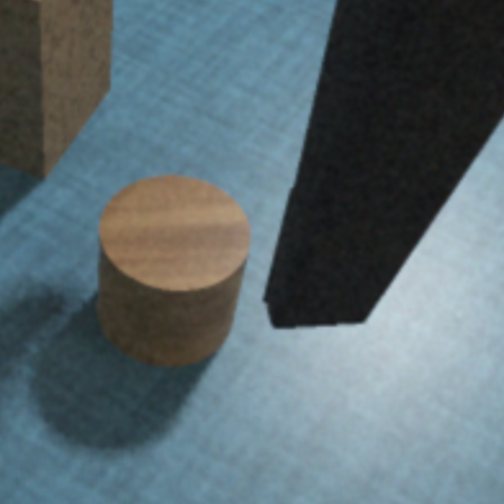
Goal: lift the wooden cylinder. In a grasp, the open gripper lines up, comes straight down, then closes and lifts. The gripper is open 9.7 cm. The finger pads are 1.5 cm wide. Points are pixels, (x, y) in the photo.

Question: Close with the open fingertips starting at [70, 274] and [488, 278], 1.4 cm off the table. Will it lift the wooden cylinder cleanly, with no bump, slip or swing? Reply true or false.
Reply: true
